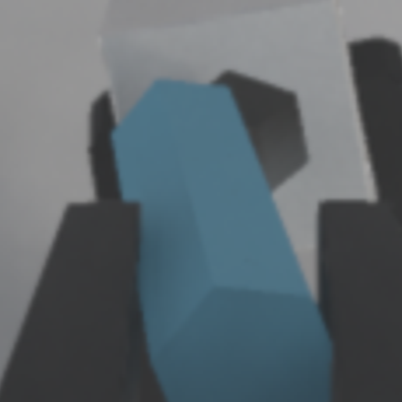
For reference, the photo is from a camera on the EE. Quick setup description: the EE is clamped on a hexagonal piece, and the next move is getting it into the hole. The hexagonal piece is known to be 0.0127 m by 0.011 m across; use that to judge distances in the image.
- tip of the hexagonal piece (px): [183, 142]
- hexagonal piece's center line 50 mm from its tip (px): [247, 363]
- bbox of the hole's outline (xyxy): [172, 71, 308, 204]
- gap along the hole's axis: 2.1 mm
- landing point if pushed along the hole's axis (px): [183, 134]
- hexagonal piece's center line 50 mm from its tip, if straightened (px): [153, 376]

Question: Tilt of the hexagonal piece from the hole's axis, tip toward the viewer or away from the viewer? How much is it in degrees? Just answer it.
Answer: away, 1 degree

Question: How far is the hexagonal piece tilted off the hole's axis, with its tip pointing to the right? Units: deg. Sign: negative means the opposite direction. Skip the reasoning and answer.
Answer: -7

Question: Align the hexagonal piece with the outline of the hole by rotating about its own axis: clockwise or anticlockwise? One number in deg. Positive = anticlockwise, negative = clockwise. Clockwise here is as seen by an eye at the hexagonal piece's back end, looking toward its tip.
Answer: -10

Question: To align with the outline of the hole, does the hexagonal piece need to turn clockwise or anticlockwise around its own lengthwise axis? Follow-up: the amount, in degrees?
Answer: clockwise, 10 degrees
